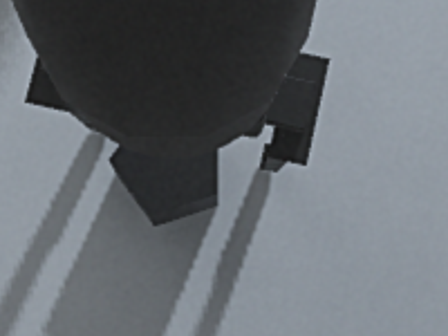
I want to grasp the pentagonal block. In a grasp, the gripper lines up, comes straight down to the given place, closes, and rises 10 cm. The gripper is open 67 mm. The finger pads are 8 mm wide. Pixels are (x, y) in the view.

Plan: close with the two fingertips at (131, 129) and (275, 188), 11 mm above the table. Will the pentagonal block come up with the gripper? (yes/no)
yes
